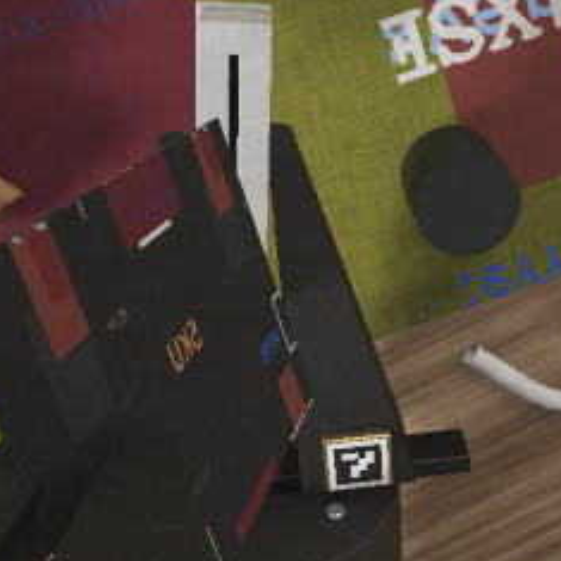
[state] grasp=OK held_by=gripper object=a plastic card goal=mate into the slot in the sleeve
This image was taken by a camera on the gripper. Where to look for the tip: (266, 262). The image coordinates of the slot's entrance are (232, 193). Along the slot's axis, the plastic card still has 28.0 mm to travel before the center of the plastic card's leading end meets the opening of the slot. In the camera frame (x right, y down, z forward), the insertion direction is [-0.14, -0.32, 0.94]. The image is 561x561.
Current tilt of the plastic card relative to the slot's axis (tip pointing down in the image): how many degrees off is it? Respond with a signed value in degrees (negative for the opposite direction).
0
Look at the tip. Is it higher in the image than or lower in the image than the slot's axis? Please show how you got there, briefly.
Tip at (266, 262), slot at (232, 193)
Gap along the axis ≈ 28.0 mm
Pushed straight in, it lands at (261, 221)
Its miss has a component of 29.1 px down in the image
Scale that way ≈ 4.75 px/mm
Offset = 29.1 / 4.75 = 6.1 mm
So: Lower
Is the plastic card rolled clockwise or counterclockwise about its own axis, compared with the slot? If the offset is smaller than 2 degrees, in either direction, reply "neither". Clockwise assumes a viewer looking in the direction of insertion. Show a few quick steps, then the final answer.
Across its tip, its midline runs from (218, 125) to (310, 389)
Matched to the slot, that would run from (269, 121) to (263, 391)
So it's rolled about 20° counterclockwise
So: Counterclockwise
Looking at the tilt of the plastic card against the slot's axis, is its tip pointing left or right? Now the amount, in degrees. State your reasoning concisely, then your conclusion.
Tip at (266, 262)
50 mm back along its center line: (169, 379)
If it were straight, that would be at (280, 377)
The difference has a component of 110.8 px left
At about 7.61 px/mm, that's 110.8 / 7.61 = 14.6 mm
Its tail end leans asin(14.6 / 50) = 17° that way, so its tip points right
So: Right, 17 degrees
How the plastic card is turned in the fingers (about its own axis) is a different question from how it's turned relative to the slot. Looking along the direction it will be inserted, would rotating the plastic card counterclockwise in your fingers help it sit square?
No
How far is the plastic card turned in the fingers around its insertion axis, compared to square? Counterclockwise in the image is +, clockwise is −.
20°
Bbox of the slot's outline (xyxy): [226, 57, 239, 317]
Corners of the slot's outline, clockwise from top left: (229, 57), (239, 58), (235, 317), (226, 317)
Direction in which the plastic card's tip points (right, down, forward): [0.16, -0.33, 0.93]
